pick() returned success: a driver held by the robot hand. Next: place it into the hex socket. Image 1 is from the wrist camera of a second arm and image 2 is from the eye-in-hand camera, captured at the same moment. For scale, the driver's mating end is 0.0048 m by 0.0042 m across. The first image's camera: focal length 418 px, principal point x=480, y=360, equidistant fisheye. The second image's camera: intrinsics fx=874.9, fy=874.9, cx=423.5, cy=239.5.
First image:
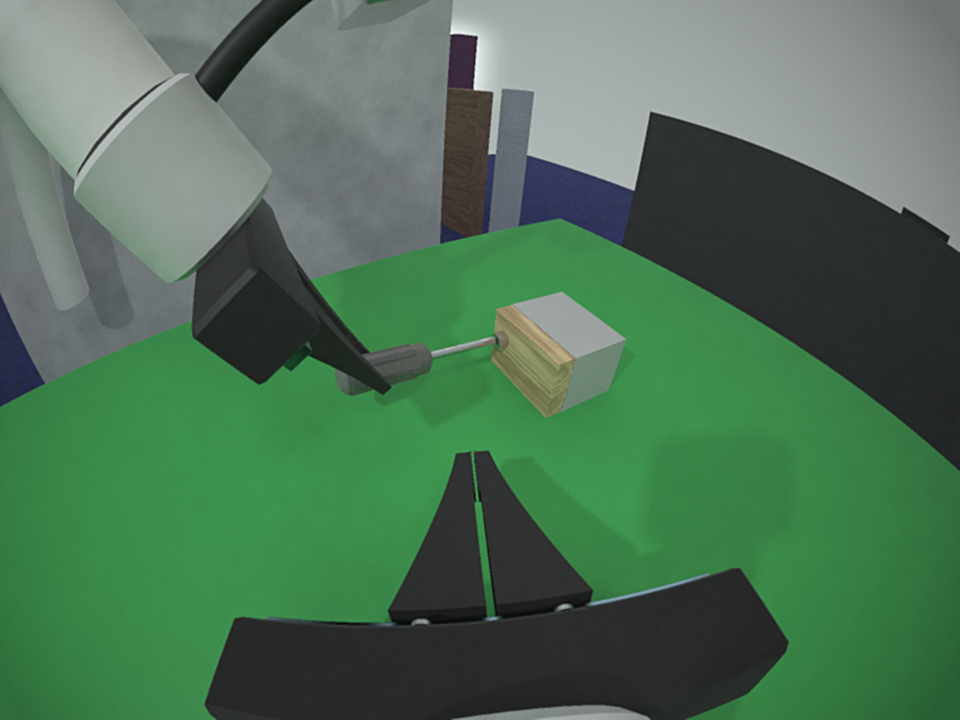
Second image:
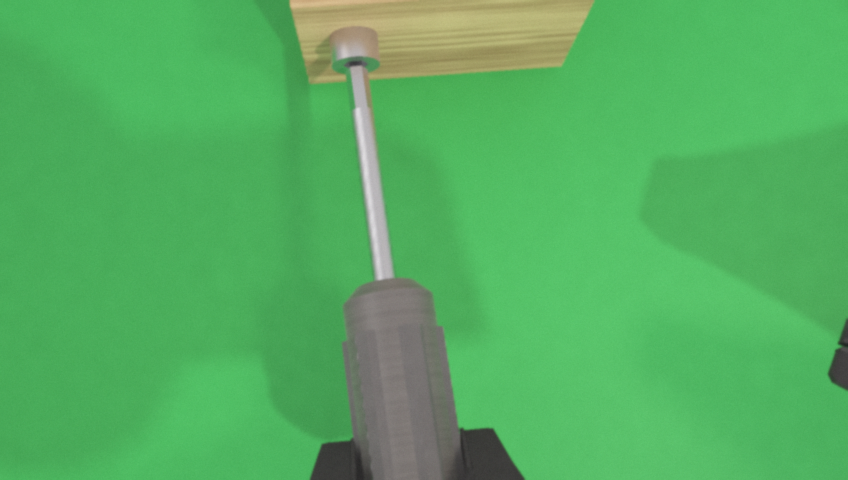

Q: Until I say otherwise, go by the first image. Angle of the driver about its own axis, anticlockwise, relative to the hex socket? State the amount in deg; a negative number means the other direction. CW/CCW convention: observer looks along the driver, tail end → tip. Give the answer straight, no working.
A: 0
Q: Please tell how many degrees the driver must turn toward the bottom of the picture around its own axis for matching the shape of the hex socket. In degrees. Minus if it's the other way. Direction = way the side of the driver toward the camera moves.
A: 0
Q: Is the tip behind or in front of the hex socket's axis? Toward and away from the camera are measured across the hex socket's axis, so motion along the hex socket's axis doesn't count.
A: In front
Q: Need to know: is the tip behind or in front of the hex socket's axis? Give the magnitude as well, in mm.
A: 0.8 mm in front
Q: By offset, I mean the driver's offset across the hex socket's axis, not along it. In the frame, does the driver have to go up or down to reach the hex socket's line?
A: It has to go down in the frame.
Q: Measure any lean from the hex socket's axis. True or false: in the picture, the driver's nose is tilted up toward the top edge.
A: False
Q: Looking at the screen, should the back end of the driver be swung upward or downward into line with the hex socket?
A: downward
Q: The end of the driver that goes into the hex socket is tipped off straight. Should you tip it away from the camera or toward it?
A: toward
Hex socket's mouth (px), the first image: x=495, y=341
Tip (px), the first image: x=493, y=340
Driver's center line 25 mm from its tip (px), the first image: x=461, y=348
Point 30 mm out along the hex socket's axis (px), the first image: x=454, y=353
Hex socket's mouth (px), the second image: x=355, y=65
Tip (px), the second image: x=356, y=69
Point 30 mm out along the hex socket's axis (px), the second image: x=366, y=200
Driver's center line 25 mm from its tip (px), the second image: x=371, y=178
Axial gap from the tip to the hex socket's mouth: 1.4 mm
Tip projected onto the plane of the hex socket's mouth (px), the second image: x=355, y=63
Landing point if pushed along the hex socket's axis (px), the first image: x=495, y=339
